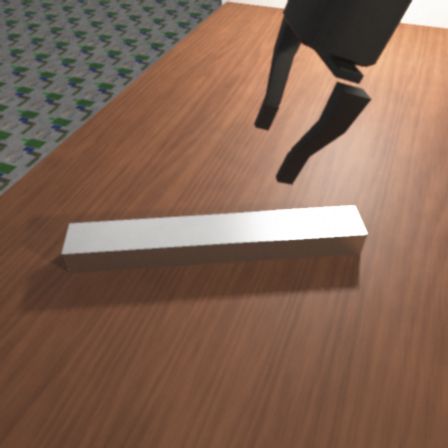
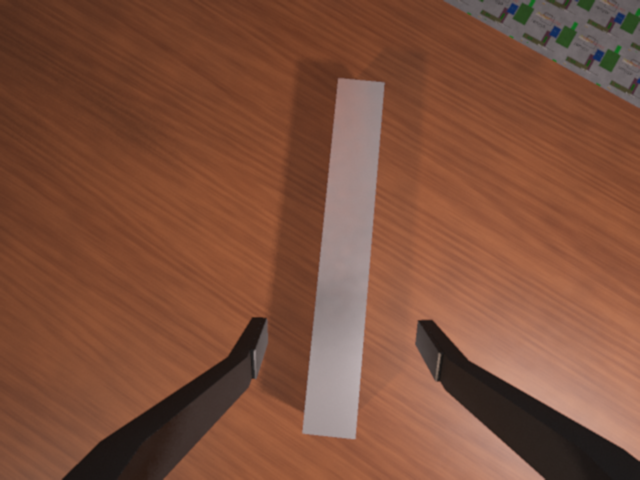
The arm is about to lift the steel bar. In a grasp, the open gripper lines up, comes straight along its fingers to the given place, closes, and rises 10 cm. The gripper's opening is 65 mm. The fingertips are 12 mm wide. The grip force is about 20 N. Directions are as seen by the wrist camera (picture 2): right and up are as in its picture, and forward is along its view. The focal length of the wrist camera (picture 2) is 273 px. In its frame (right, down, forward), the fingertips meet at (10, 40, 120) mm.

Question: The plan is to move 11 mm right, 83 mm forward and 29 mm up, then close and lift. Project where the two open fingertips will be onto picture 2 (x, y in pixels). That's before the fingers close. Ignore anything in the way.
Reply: (303, 254) and (391, 255)

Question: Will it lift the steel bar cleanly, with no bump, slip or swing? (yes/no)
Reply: no

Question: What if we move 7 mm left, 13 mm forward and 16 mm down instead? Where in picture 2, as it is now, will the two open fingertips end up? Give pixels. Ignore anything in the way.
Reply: (258, 354) and (391, 356)

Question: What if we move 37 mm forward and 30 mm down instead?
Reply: (280, 360) and (393, 362)

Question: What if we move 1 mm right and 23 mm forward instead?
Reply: (277, 316) and (401, 317)

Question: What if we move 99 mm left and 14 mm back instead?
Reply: (4, 341) and (171, 344)
